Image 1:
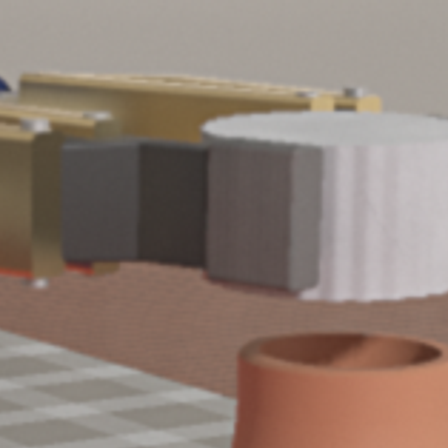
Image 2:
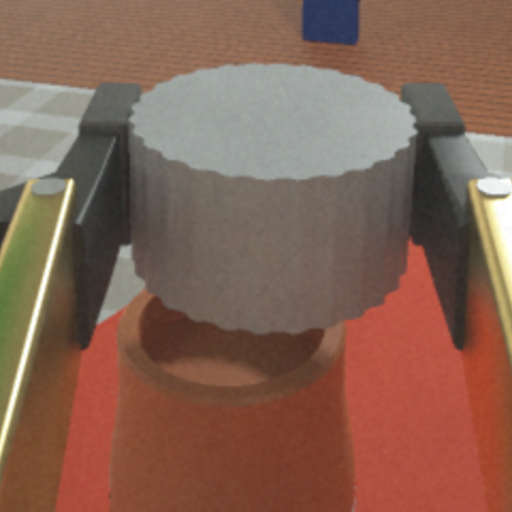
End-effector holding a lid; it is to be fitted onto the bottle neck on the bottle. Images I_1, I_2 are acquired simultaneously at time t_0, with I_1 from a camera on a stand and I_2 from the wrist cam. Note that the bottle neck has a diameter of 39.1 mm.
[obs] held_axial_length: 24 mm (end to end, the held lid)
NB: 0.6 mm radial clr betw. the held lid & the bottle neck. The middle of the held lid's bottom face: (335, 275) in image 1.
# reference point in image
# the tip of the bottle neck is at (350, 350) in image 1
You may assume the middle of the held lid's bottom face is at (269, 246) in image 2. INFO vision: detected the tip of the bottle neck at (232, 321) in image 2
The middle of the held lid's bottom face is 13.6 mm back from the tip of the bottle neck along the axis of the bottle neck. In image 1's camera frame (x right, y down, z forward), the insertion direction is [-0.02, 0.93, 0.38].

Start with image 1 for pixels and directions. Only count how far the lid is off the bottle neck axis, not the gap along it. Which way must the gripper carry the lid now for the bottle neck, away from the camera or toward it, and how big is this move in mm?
Away from the camera, 5.7 mm.

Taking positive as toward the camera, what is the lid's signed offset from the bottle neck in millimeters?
+5.7 mm
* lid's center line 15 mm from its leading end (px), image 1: (338, 185)
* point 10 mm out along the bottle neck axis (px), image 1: (352, 292)
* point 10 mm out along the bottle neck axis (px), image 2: (231, 269)
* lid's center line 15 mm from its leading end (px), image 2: (271, 165)
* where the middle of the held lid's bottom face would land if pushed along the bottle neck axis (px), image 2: (269, 317)
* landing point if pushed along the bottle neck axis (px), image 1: (333, 356)

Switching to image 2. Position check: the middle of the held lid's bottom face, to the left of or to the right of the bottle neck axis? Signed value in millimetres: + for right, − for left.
6.4

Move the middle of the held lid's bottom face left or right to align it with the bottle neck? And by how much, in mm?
6.4 mm left
